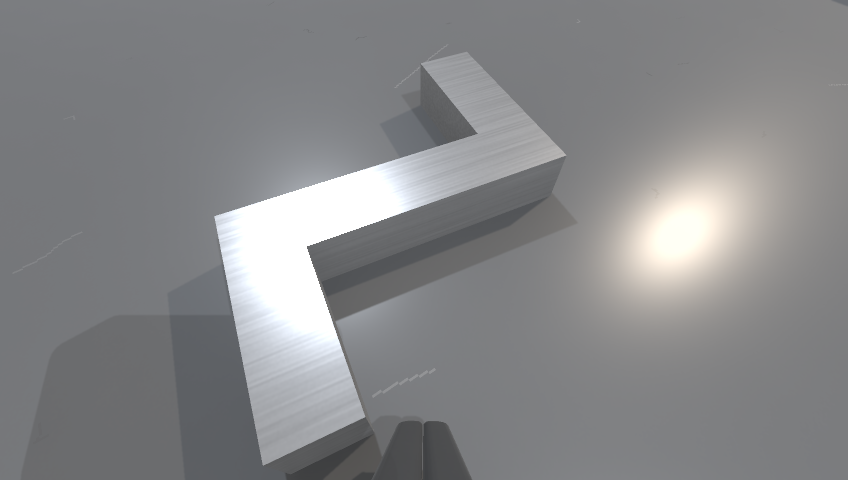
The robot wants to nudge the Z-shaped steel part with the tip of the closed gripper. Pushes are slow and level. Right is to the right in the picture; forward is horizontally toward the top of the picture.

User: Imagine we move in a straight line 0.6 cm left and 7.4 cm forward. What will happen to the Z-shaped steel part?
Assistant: It slides along with almost no turn.
